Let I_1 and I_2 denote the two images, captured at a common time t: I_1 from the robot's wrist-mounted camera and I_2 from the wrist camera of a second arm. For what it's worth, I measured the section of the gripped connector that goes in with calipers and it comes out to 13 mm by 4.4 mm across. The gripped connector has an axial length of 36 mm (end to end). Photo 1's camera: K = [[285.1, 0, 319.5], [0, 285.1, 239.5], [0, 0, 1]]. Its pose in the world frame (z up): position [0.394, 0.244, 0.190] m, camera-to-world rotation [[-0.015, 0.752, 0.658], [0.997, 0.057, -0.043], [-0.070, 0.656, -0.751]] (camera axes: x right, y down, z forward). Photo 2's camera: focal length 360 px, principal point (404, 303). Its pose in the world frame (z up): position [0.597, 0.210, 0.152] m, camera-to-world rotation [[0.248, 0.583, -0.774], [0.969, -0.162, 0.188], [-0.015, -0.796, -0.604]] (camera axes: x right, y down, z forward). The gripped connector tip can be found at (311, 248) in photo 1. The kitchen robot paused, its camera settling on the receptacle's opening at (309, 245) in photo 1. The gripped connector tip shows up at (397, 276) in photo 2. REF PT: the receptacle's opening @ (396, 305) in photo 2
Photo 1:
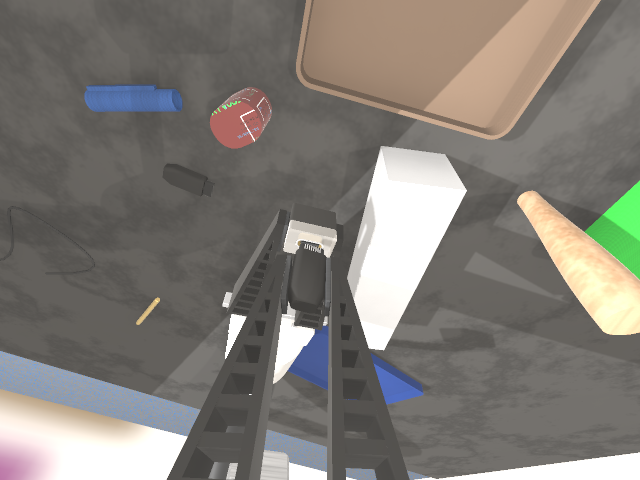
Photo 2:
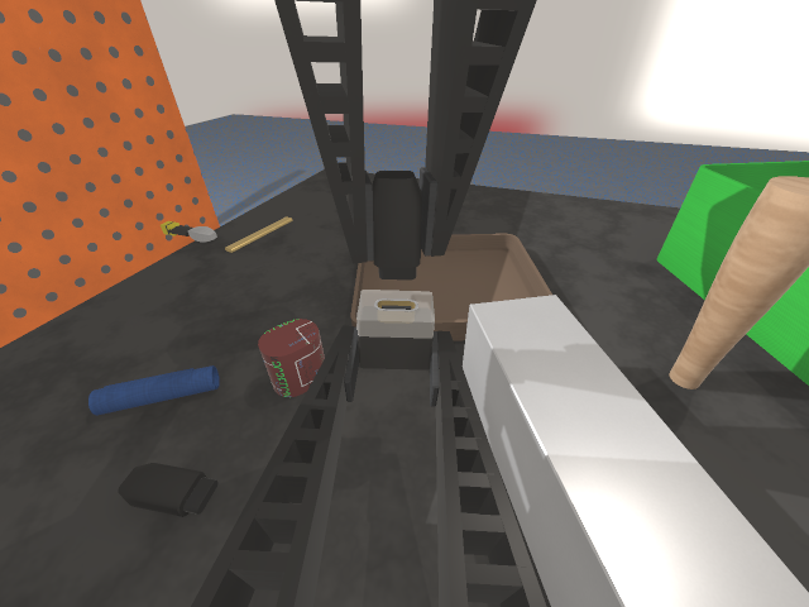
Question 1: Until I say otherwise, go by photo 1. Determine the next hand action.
Swing the gripped connector's back end 3° to the right, pivoting on its tip. Twist it 3° anticlockwise, as seen from its back end. Shift the gripped connector 1.3 mm to the left and 5.6 mm further from the camera. Then slide it straight in.

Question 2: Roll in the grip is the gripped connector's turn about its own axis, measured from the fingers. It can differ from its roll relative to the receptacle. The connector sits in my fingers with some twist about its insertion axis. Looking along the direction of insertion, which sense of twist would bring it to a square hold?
Counterclockwise

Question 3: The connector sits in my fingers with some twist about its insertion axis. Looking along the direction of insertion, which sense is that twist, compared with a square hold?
Clockwise
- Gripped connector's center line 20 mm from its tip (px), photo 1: (307, 278)
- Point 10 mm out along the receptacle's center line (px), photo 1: (308, 258)
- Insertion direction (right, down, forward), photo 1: [0.02, -0.67, 0.74]
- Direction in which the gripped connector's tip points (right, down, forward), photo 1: [0.07, -0.67, 0.74]
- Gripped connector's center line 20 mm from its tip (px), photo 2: (396, 223)
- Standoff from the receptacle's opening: 8.1 mm
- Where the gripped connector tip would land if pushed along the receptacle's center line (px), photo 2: (397, 295)
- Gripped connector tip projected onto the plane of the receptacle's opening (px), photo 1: (312, 237)
